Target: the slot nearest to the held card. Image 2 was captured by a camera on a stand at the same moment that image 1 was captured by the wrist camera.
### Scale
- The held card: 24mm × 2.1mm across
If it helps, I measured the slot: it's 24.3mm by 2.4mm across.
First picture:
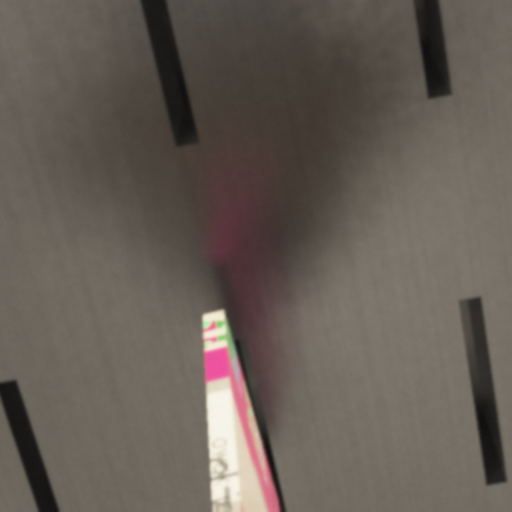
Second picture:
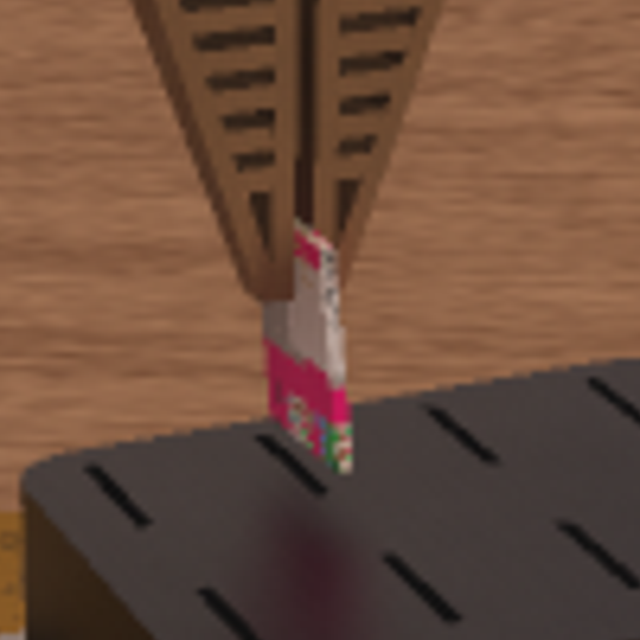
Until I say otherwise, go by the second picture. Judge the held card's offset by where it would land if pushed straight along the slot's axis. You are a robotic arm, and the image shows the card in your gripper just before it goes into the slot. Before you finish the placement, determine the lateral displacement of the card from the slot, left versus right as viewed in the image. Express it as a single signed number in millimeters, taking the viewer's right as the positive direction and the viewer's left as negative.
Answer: +2.7 mm

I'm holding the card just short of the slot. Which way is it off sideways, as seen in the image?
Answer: Right.

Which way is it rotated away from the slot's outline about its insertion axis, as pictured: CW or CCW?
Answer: CCW

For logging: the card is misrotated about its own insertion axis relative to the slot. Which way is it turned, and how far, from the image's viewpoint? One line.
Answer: counterclockwise 2 degrees

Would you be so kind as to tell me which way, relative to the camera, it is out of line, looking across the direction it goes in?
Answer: Toward the camera

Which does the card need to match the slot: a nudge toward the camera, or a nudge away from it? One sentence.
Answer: It needs a nudge away from the camera.

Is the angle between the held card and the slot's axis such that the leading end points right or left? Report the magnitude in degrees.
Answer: 4° right

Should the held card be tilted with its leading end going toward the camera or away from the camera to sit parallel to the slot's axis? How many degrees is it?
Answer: 1° toward

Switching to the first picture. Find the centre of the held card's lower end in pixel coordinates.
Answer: (241,410)

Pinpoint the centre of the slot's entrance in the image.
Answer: (257,433)

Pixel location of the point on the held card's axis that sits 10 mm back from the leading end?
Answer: (247,472)

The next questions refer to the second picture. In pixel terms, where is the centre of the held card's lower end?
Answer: (311,443)

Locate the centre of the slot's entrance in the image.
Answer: (292,464)

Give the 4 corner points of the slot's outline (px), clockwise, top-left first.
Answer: (253,436), (269,433), (332,493), (315,496)

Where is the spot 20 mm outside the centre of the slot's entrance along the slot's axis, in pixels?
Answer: (289,326)

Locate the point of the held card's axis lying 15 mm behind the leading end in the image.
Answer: (302,340)

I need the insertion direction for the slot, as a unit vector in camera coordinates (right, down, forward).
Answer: [0.00, 0.98, 0.19]

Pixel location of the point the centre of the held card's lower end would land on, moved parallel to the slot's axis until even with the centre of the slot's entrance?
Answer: (312,481)

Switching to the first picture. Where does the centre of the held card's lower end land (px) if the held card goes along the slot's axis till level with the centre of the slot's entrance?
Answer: (241,380)
